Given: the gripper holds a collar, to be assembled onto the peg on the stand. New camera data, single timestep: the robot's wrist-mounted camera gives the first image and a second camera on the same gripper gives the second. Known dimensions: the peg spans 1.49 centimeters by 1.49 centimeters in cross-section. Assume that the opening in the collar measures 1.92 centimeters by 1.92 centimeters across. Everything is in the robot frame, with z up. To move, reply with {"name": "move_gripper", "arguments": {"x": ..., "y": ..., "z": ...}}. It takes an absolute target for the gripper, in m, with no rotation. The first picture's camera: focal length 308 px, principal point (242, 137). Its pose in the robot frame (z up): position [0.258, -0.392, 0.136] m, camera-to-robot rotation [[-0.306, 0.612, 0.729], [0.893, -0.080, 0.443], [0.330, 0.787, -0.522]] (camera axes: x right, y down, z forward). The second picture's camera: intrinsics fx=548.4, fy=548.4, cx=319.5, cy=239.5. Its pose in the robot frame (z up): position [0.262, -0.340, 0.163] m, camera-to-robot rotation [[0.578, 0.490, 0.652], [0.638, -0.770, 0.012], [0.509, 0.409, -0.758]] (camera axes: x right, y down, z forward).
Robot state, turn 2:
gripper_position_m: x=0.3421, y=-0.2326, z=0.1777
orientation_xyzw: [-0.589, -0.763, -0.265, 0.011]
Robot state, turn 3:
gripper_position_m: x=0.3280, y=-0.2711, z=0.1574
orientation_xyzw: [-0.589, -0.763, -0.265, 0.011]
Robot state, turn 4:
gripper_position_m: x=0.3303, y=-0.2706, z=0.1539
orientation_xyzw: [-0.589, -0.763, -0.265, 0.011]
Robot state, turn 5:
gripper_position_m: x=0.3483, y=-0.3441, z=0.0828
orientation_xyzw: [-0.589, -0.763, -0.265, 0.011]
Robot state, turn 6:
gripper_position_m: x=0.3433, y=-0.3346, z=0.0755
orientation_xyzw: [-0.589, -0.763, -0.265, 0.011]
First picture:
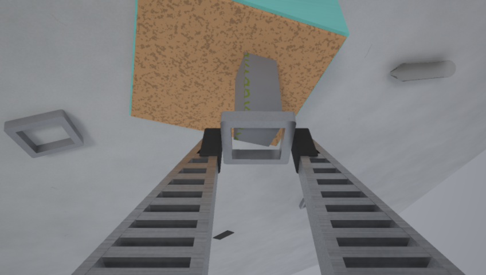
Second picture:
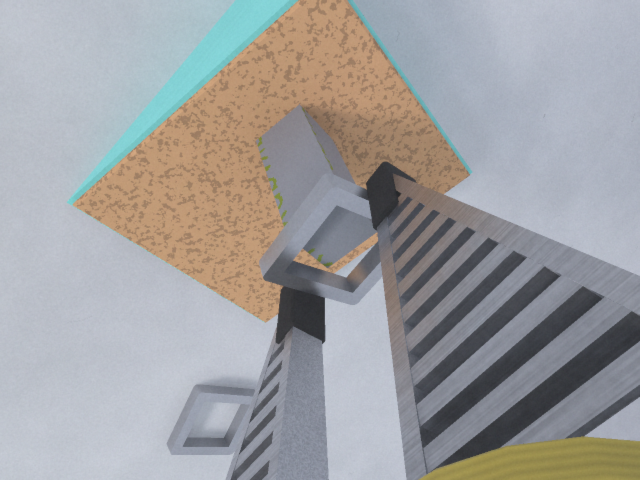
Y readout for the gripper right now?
-0.3346
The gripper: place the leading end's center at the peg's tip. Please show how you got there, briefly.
Now at x=0.3433, y=-0.3346, z=0.0755
Move by x=-0.0013, y=0.0001, z=-0.0004
x: 0.3433 - 0.0013 = 0.3420
y: -0.3346 + 0.0001 = -0.3345
z: 0.0755 - 0.0004 = 0.0751
So: {"name": "move_gripper", "arguments": {"x": 0.3420, "y": -0.3345, "z": 0.0751}}
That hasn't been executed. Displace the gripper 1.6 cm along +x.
{"name": "move_gripper", "arguments": {"x": 0.3593, "y": -0.3346, "z": 0.0755}}
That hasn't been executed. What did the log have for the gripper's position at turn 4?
x=0.3303, y=-0.2706, z=0.1539
